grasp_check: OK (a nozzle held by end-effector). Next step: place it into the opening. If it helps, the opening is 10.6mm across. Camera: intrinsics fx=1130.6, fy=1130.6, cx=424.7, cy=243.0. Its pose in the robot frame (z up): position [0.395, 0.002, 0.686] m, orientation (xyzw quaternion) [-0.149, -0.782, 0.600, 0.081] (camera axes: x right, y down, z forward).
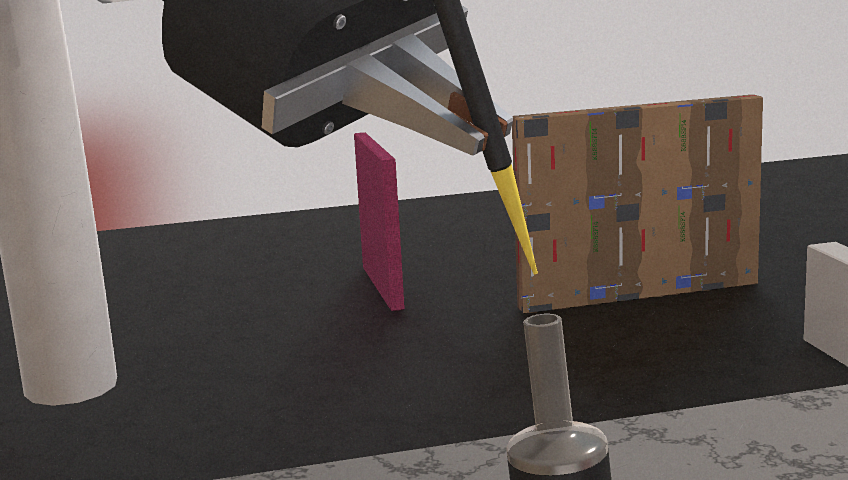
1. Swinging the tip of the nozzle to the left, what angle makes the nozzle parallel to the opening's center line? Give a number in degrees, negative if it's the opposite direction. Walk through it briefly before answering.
Tip at x=535, y=273
50 mm back along its center line: x=491, y=139
If it were straight, that would be at x=519, y=131
The difference has a component of 28.3 px to the left
At about 2.99 px/mm, that's 28.3 / 2.99 = 9.5 mm
Its back end leans asin(9.5 / 50) = 11° that way, so its tip points to the right
So: 11
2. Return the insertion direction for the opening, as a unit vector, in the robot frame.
[-0.07, 0.05, -1.00]
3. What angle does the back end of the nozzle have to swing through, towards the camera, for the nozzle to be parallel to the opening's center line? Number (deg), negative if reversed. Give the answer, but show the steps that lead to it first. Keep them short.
If it were straight, the nozzle would be seen about 74° from end-on
It's seen about 71° from end-on
Its back end leans 74 - 71 = 3° nearer to the camera, so its tip points further from the camera
So: -3
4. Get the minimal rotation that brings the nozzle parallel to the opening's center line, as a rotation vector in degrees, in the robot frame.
[-2, -11, 0]
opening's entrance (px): x=542, y=319
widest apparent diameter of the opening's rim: 30 px
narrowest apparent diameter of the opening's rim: 10 px
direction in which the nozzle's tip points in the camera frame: [0.32, 0.91, 0.27]
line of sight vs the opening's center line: 71 deg
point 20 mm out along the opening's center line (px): x=536, y=265
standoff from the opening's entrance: 16.7 mm
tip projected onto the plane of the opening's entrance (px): x=540, y=319
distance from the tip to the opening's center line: 1.0 mm
